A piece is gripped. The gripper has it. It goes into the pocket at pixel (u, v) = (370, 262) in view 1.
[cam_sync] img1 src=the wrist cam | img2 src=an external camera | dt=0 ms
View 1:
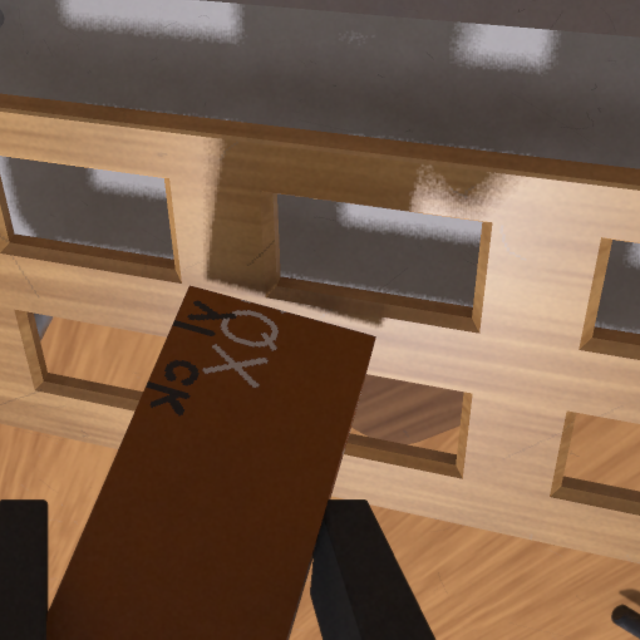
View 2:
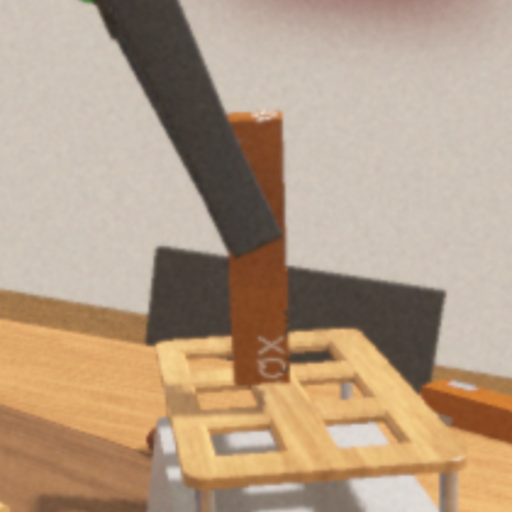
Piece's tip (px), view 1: x=275, y=345
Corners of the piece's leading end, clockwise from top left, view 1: x=195, y=286, x=371, y=334, x=353, y=402, x=189, y=354
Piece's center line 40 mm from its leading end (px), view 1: x=188, y=587
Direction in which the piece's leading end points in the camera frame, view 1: [0.36, -0.70, 0.61]
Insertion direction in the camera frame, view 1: [0.36, -0.70, 0.61]
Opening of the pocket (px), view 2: x=226, y=393
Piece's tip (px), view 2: x=262, y=373
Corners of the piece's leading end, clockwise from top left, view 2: x=238, y=363, x=287, y=362, x=287, y=383, x=236, y=385
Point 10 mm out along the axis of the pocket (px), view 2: x=225, y=362
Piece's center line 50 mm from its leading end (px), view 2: x=256, y=207
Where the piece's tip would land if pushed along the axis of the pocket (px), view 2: x=263, y=401
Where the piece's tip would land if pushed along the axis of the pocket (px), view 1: x=291, y=300
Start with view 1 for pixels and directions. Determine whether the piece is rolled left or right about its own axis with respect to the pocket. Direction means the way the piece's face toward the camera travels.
Right
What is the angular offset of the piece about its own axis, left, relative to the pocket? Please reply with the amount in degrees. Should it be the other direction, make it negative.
-8.6
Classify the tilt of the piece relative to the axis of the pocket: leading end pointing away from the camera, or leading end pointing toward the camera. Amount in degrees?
Toward, 0.4 deg
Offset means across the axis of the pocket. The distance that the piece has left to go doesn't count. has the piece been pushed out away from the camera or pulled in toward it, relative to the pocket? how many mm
pushed out away from the camera, 12.2 mm
